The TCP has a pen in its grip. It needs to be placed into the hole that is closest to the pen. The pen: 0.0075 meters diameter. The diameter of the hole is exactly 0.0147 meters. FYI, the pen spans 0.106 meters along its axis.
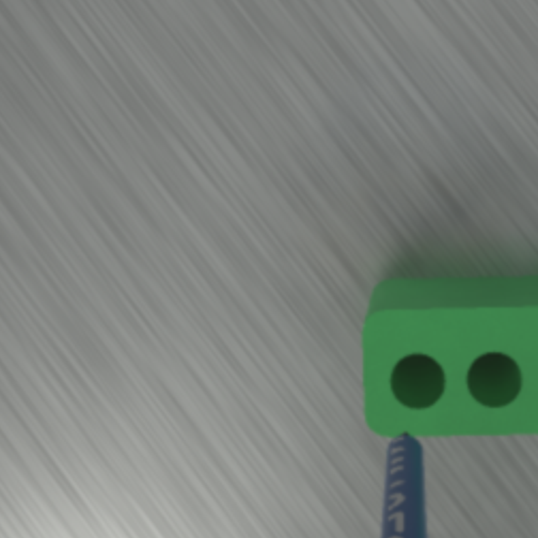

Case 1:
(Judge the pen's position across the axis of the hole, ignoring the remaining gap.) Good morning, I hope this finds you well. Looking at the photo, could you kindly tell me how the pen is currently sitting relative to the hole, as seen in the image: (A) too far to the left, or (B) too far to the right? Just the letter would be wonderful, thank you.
A
